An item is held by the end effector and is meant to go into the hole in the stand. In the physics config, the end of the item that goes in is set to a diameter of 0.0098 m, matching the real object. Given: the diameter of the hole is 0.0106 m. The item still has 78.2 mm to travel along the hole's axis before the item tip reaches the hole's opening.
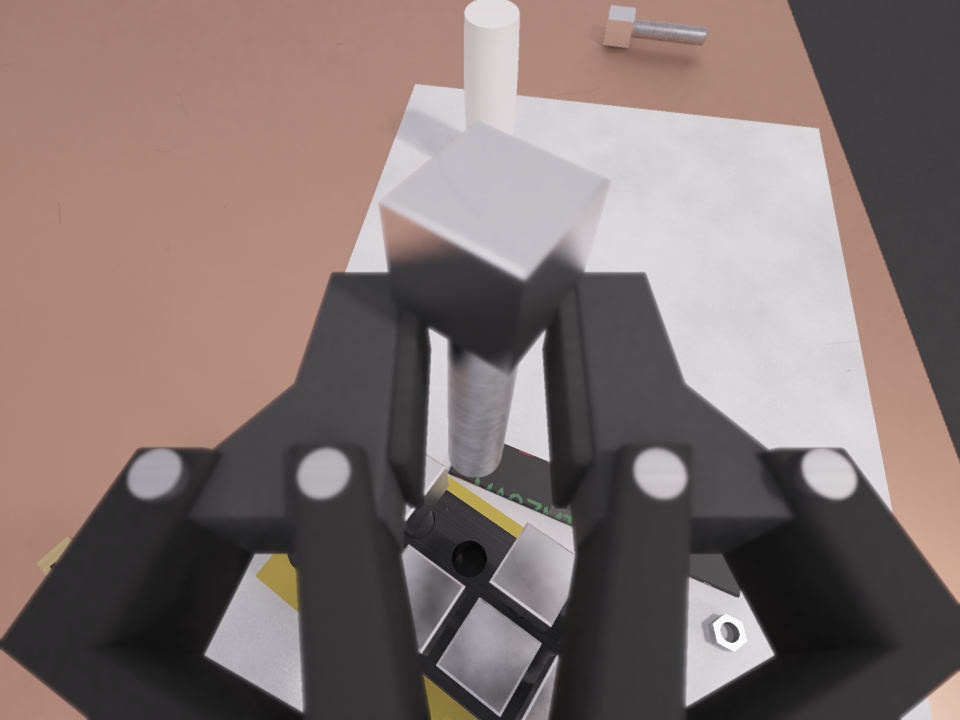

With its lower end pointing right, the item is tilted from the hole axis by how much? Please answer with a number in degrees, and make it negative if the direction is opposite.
-2
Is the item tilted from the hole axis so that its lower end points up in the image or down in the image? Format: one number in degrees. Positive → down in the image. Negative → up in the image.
4
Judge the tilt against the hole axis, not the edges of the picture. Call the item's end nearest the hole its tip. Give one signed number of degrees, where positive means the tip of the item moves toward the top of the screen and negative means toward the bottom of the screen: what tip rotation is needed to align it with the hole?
4
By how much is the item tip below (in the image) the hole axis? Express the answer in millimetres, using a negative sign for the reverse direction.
-4.2
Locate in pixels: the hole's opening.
x=469, y=558
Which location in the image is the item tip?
x=474, y=454
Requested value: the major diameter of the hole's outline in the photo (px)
37 px
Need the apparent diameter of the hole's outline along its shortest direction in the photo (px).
35 px
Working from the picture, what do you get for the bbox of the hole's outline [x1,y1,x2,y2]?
[451, 540, 486, 577]
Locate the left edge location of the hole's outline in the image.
x=451, y=558
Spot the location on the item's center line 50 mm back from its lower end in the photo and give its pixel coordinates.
x=491, y=266
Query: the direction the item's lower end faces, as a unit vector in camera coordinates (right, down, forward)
[-0.04, 0.55, 0.83]
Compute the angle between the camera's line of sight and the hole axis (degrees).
10°
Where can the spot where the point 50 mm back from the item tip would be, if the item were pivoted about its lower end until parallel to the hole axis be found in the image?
x=472, y=289
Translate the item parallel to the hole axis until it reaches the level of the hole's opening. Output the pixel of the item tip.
x=476, y=544
